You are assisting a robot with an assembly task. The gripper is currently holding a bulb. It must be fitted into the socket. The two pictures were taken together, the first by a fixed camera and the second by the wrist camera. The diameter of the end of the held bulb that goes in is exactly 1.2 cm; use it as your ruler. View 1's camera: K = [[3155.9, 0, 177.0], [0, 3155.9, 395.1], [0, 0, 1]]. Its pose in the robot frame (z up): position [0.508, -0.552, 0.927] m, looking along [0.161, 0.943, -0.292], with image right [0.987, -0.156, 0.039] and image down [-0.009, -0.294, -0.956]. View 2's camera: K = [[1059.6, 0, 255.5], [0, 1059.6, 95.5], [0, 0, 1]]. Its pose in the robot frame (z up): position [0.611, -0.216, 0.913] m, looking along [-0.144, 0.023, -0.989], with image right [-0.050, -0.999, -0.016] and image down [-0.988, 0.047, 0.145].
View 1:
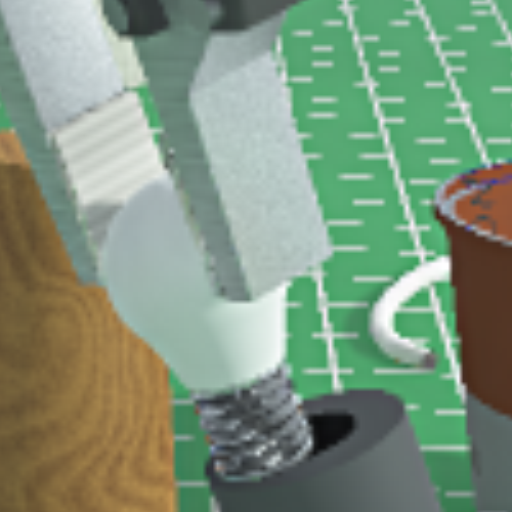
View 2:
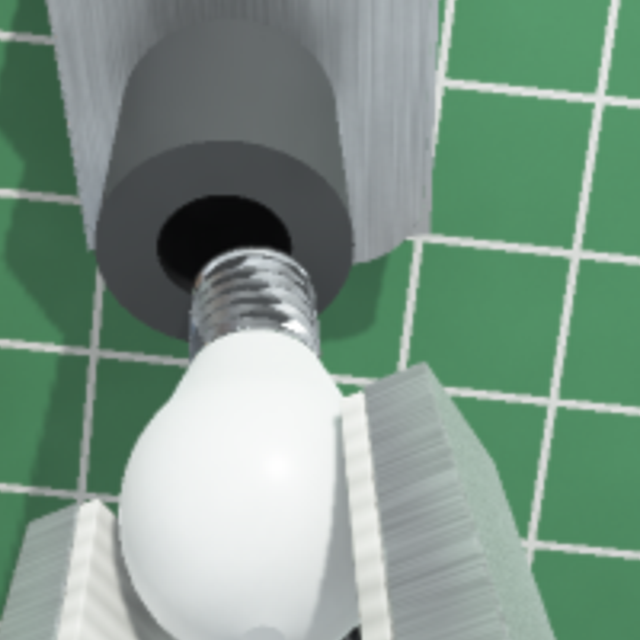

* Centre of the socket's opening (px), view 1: (304, 438)
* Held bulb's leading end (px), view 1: (266, 459)
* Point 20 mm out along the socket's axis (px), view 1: (248, 284)
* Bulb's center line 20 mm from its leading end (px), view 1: (211, 304)
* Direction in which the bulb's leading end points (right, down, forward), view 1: [0.32, 0.88, 0.35]
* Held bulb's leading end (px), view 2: (253, 292)
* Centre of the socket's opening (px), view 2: (224, 249)
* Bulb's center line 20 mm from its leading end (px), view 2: (257, 455)
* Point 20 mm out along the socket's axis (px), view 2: (218, 410)
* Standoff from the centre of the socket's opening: 0.3 mm
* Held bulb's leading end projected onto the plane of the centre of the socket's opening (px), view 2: (253, 290)
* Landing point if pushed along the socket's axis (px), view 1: (267, 461)

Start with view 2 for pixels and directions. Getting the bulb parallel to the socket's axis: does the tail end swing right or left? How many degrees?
1 degree left

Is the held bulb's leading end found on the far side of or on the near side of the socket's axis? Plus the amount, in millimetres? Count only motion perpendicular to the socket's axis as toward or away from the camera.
5.0 mm to the far side

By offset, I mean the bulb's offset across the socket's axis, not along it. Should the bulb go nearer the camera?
Yes
